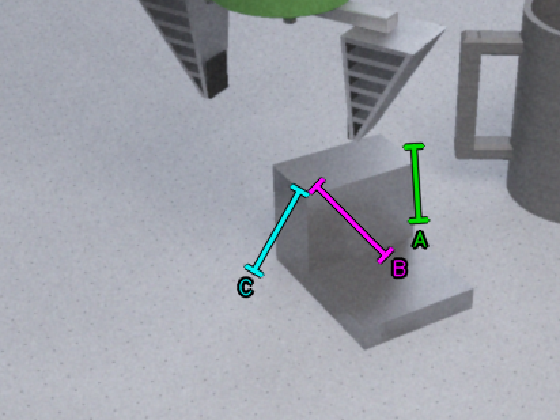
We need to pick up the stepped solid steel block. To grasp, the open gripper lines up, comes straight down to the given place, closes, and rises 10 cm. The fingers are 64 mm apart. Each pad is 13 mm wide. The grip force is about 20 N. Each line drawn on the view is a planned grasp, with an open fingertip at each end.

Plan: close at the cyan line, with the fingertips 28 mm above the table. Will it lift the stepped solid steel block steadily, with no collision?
No.
